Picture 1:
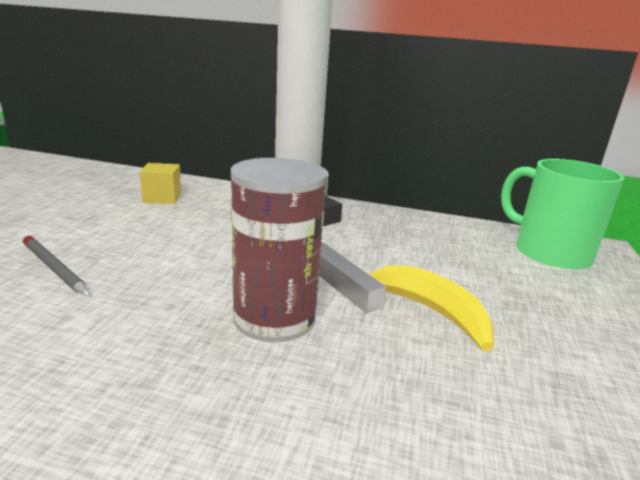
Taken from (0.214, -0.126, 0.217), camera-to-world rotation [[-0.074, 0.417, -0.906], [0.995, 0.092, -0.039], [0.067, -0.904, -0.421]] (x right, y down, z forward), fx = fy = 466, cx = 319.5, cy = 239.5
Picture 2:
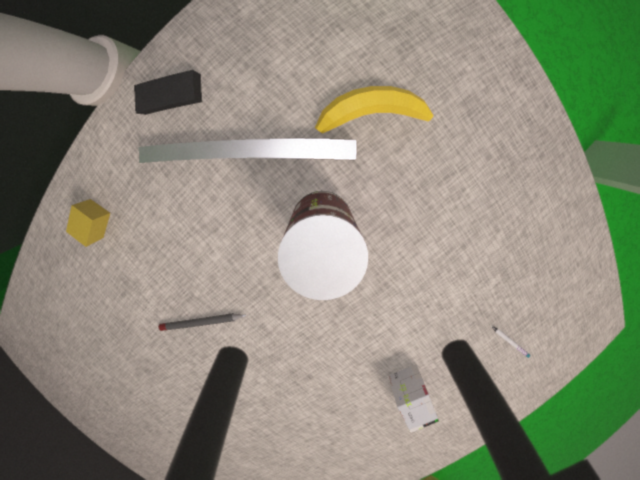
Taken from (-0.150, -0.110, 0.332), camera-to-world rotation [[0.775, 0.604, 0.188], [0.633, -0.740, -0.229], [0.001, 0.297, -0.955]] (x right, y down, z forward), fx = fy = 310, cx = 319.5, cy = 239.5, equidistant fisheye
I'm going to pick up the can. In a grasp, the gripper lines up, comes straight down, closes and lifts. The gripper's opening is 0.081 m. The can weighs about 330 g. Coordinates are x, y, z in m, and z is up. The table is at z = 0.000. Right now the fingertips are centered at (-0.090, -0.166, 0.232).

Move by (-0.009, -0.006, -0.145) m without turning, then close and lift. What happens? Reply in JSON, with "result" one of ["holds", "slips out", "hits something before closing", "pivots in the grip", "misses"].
{"result": "holds"}

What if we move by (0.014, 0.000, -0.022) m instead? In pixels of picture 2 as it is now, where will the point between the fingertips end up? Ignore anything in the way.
(365, 343)

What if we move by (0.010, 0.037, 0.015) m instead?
(441, 329)

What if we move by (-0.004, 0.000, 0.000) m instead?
(339, 353)

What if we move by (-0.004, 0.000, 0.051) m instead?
(348, 461)

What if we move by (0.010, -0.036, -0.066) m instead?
(313, 335)

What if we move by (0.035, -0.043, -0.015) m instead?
(339, 416)

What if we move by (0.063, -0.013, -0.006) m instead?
(417, 415)

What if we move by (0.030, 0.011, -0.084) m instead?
(381, 289)
